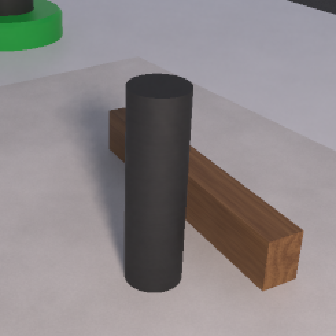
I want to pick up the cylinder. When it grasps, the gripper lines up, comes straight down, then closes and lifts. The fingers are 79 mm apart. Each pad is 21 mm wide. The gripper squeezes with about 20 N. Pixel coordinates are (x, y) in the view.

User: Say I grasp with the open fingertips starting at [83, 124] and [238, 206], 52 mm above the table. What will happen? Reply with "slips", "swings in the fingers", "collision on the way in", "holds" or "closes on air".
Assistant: holds
